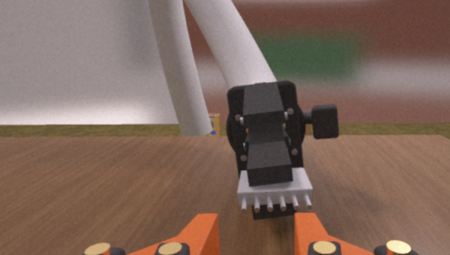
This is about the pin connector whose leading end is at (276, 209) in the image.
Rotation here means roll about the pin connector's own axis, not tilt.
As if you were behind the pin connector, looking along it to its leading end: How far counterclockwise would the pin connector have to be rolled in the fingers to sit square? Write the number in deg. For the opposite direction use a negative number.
-4.4
